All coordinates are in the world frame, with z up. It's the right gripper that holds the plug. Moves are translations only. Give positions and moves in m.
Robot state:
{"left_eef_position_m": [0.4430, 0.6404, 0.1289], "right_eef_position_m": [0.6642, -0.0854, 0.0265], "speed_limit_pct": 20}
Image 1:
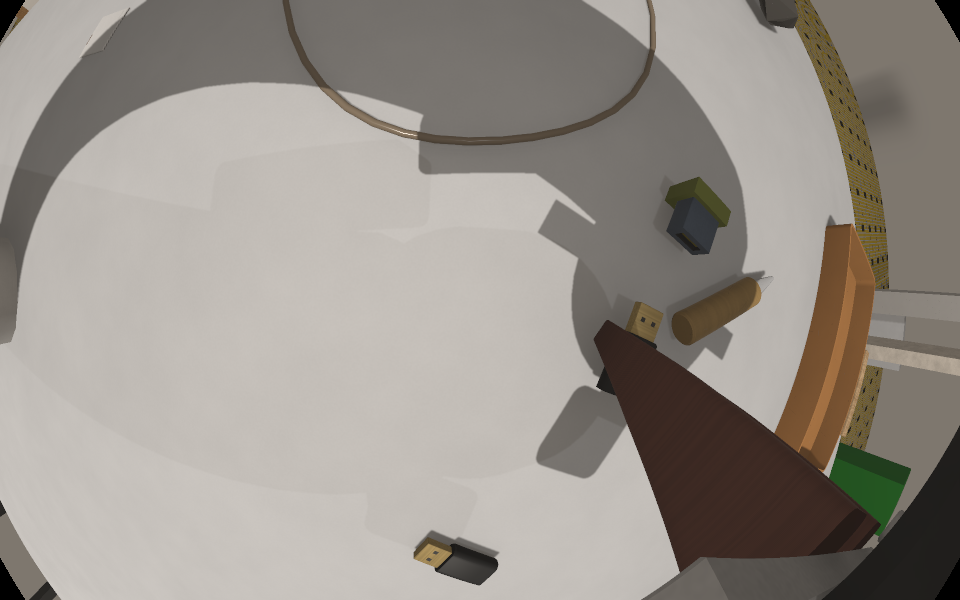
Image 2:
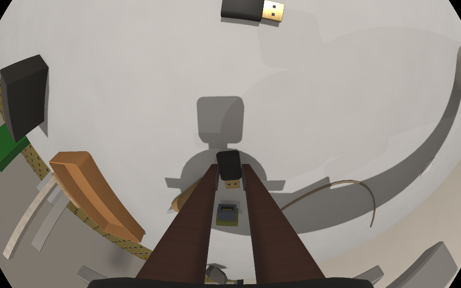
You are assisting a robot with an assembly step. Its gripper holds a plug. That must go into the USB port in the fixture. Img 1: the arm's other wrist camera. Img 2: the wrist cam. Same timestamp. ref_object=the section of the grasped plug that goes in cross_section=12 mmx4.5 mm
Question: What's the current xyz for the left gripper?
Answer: [0.4430, 0.6404, 0.1289]
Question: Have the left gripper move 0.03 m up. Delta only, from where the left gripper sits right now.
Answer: [0.0000, 0.0000, 0.0300]
